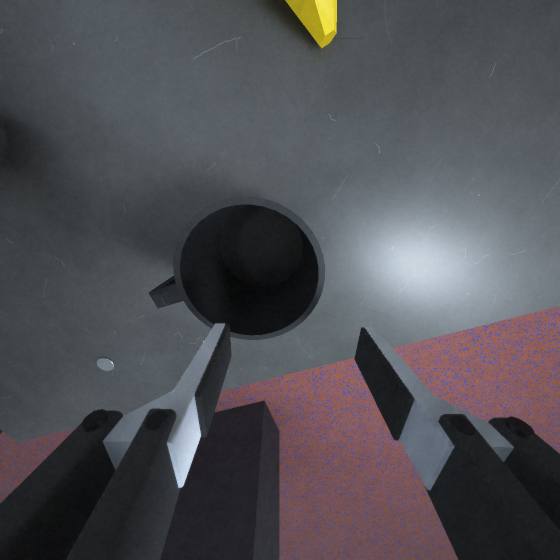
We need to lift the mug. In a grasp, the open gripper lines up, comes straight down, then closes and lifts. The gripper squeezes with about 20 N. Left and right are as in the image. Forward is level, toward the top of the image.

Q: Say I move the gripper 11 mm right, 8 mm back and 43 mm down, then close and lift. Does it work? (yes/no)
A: no

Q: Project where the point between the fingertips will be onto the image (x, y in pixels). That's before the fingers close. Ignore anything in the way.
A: (305, 312)

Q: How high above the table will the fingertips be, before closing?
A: 57 mm

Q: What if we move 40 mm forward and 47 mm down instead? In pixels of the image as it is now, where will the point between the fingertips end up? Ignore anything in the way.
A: (290, 244)

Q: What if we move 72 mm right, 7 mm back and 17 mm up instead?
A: (462, 379)
